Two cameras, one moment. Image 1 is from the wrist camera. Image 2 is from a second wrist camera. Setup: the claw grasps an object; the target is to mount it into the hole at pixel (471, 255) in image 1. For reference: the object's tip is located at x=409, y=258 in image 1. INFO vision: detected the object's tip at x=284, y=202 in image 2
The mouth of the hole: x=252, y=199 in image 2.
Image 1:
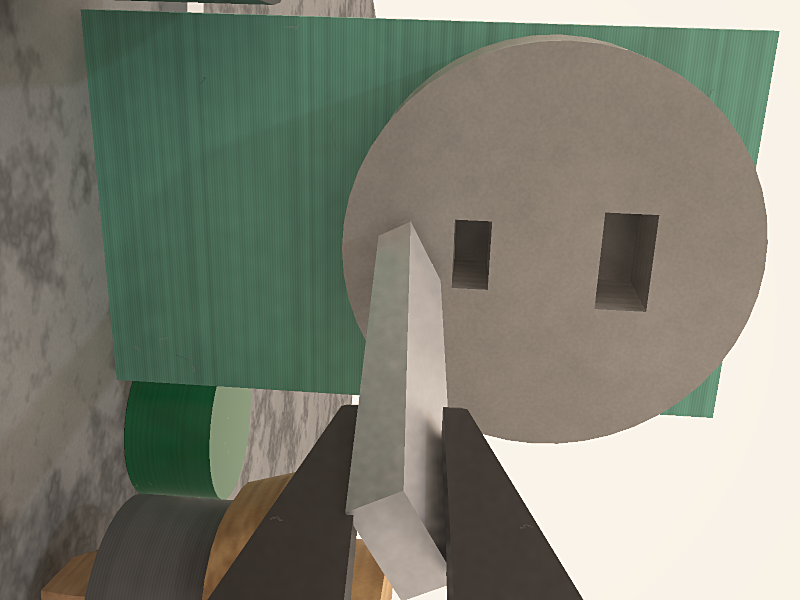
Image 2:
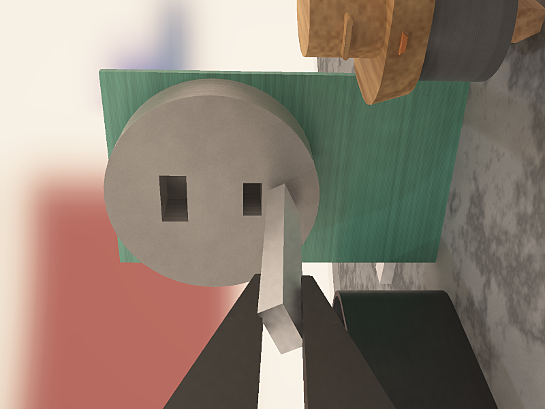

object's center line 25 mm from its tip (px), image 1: x=408, y=309
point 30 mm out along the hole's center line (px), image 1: x=469, y=303
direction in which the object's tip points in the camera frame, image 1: [0.02, -0.43, 0.90]
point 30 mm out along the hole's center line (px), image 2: x=253, y=236
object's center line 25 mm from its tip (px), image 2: x=283, y=228
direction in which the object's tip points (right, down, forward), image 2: [0.03, -0.39, 0.92]
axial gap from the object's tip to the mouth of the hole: 3.2 mm
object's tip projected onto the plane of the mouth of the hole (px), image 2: x=283, y=198
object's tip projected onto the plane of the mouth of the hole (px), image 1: x=411, y=254
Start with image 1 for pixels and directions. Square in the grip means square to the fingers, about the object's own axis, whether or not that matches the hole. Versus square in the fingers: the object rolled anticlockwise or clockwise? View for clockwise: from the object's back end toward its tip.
anticlockwise
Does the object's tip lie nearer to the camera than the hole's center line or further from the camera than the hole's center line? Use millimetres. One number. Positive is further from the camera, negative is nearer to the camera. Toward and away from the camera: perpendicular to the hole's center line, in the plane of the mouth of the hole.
1.7
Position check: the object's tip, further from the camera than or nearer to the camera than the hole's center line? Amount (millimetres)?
1.7 mm further
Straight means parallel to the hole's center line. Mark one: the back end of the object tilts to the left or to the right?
right
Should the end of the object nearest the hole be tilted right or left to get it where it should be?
right
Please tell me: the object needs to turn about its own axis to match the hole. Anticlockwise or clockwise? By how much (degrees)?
27 deg clockwise
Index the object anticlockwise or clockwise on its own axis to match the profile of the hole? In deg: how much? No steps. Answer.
27 deg clockwise
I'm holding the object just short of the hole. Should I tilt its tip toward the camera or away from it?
Away from the camera.
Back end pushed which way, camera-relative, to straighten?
Toward the camera.
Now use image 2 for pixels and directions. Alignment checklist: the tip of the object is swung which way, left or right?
right
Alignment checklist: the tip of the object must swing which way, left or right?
left
